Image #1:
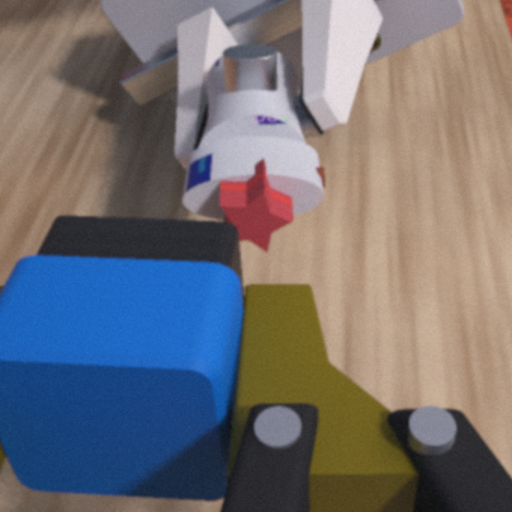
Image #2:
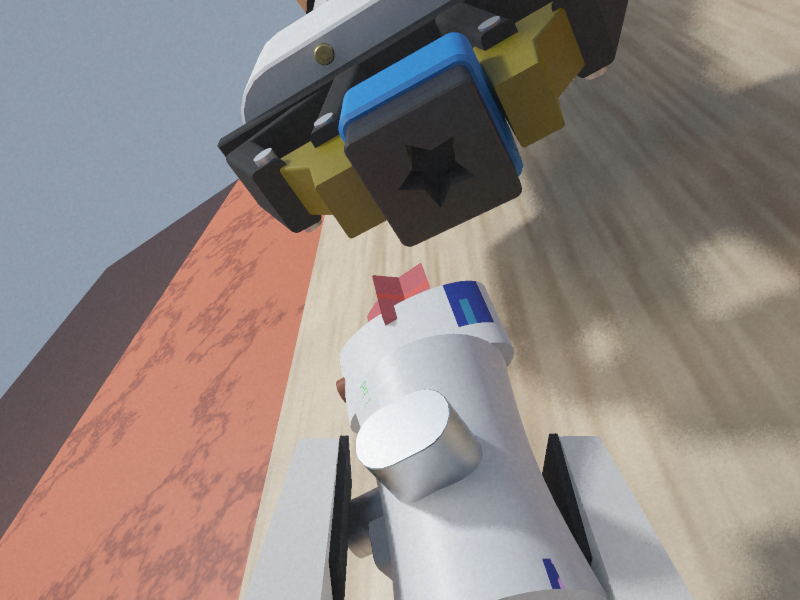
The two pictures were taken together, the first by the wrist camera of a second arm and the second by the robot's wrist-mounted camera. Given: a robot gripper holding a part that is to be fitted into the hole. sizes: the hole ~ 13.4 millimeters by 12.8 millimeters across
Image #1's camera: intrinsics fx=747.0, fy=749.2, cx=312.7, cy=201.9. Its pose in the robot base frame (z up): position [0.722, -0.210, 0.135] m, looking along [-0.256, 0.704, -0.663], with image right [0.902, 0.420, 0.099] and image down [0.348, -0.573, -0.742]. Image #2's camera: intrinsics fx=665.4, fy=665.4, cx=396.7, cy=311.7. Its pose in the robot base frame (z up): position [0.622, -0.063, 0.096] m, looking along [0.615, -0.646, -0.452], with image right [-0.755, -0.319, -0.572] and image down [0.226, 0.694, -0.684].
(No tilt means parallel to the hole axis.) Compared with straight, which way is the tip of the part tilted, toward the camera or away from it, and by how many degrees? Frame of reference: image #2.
Toward the camera, 2°
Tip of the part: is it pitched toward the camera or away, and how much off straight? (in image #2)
Toward, 2°
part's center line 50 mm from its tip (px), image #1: (252, 93)
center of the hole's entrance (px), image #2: (434, 171)
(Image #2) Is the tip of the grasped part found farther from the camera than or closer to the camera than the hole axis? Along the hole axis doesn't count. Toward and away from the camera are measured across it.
farther
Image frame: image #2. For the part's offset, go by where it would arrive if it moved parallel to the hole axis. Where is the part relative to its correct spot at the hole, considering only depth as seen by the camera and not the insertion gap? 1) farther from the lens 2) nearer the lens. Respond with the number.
1
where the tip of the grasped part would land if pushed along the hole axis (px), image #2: (401, 227)
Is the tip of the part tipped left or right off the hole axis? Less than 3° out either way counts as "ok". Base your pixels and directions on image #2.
left
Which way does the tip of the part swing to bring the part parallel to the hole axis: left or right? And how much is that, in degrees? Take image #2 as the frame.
right, 9°
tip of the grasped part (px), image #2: (402, 294)
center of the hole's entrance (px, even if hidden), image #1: (156, 282)
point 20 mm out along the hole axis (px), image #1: (185, 191)
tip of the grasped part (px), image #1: (253, 223)
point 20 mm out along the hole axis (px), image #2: (441, 230)
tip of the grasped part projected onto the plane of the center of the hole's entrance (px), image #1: (235, 320)
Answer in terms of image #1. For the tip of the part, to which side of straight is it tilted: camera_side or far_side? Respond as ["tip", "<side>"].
["tip", "camera_side"]
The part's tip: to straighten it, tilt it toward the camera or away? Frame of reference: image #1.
Away, by 8°.
